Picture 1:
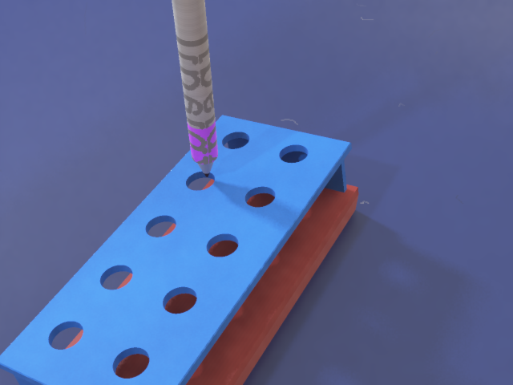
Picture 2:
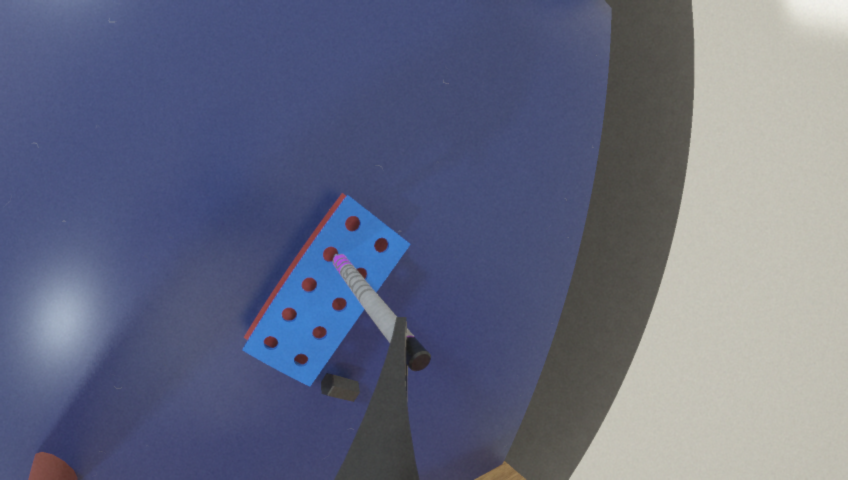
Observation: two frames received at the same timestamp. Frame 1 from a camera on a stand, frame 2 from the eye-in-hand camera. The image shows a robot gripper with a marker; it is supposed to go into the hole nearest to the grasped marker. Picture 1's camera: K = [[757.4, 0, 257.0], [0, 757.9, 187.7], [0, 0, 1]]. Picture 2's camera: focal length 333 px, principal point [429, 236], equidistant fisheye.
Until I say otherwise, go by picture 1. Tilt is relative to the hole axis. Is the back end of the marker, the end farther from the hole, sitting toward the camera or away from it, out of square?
Toward the camera
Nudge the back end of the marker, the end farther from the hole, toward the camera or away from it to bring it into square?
Away from it
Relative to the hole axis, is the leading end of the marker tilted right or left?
left
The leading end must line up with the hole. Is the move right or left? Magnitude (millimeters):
left, 3.5 mm
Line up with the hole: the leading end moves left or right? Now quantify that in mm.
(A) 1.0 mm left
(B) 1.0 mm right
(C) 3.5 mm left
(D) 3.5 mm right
C
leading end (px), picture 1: [207, 176]
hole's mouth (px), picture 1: [200, 180]
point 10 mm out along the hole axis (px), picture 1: [195, 163]
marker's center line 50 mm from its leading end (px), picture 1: [198, 93]
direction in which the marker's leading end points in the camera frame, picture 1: [0.02, 0.65, 0.76]
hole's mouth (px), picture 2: [330, 254]
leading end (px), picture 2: [335, 254]
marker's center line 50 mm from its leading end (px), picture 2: [353, 279]
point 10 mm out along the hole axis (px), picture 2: [332, 256]
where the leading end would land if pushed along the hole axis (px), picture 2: [334, 254]
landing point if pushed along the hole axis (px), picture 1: [207, 179]
